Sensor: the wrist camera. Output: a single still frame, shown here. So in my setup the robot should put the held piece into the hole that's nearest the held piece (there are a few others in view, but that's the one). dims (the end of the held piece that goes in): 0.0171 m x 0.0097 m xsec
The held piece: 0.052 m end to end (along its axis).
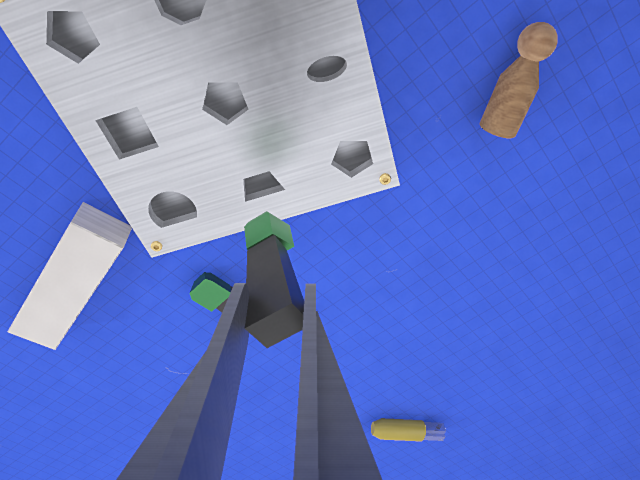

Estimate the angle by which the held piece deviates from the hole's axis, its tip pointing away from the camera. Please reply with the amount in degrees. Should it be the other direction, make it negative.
-2

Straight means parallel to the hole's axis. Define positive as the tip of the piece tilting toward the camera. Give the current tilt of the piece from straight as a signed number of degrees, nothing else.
2

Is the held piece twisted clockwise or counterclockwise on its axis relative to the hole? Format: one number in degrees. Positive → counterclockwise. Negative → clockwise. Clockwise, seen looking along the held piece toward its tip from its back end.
13

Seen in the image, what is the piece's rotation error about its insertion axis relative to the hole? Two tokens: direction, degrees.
anticlockwise 13

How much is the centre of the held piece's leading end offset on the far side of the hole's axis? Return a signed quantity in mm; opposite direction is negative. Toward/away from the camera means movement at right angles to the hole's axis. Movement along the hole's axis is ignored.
-0.5

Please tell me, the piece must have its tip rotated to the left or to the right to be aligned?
To the right.

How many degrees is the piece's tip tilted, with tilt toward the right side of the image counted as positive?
-7°
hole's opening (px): (260, 185)
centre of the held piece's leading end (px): (262, 222)
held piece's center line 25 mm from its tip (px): (269, 266)
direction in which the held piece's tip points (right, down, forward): [-0.18, -0.62, 0.76]
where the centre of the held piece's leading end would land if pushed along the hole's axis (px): (264, 184)
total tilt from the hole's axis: 7°
